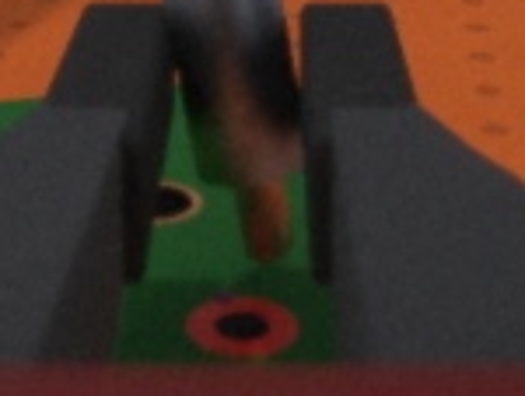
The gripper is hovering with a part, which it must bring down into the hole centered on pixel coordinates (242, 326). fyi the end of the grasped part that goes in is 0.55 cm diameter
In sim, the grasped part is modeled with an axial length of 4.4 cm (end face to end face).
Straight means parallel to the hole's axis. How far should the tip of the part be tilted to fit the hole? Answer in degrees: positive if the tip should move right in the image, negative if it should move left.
-12°
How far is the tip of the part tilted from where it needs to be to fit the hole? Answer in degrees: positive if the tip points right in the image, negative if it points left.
+12°
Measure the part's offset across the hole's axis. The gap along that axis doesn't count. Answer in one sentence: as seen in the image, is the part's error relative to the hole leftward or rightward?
Its error is rightward.
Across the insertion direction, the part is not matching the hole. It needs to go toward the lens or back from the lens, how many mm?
Toward the lens, 11.5 mm.
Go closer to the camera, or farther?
Closer.
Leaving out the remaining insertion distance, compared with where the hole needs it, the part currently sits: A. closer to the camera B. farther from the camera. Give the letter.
B
